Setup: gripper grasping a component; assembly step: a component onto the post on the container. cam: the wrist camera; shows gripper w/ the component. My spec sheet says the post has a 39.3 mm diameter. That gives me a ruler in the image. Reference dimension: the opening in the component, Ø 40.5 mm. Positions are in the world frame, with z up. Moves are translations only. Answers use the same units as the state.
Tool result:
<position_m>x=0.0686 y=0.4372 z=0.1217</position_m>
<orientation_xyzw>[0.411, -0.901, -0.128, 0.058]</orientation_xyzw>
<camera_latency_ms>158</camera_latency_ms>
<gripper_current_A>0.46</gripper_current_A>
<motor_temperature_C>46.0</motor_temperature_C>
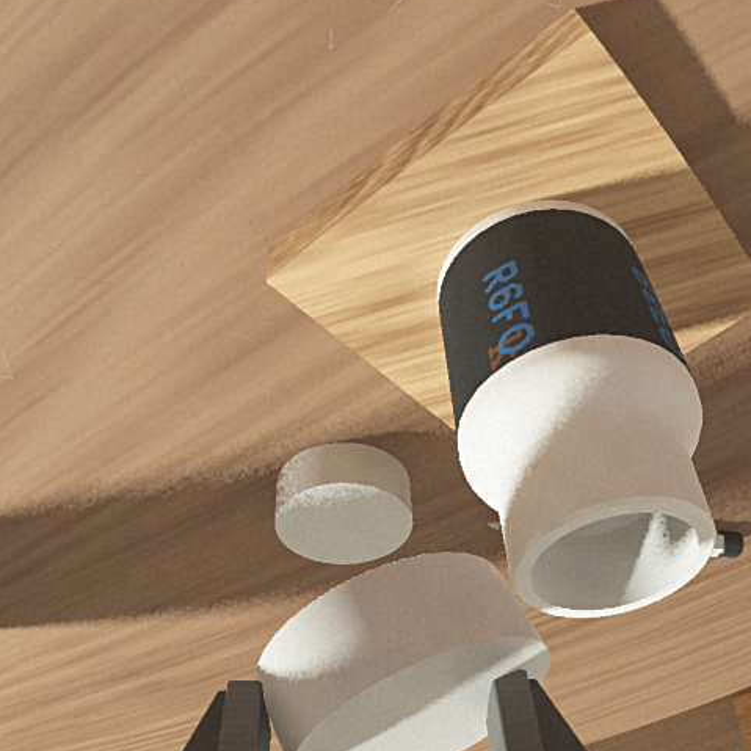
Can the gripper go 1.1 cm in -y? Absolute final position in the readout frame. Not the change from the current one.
x=0.0686 y=0.4262 z=0.1217

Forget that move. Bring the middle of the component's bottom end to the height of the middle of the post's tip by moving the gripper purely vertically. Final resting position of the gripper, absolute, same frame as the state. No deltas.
x=0.0686 y=0.4372 z=0.1092
